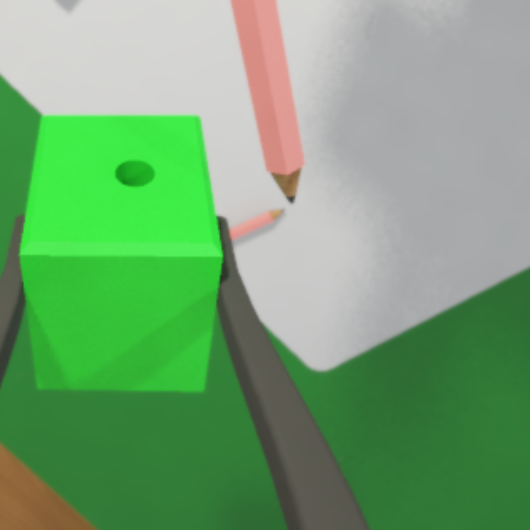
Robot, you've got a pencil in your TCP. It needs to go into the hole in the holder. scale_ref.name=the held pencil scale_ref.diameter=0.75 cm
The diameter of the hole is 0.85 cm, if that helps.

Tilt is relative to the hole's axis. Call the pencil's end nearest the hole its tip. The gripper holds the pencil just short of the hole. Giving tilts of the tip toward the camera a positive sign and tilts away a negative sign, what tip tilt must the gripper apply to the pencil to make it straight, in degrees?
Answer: -3.0°
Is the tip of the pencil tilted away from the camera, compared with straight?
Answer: No
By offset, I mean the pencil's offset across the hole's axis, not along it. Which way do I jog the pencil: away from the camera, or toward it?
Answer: away
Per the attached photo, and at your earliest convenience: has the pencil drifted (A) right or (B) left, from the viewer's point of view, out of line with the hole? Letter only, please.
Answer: A
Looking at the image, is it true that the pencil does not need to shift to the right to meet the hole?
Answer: Yes
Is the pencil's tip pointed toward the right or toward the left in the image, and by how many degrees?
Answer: Toward the right, 16.8°
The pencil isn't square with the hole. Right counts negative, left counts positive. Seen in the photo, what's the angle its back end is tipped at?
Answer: 16.8°
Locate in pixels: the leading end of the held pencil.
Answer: (291, 202)
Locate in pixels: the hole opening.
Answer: (134, 173)
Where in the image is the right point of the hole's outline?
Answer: (154, 175)
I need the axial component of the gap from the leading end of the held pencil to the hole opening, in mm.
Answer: 7.3
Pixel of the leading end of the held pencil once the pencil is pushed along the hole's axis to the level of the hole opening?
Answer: (285, 230)
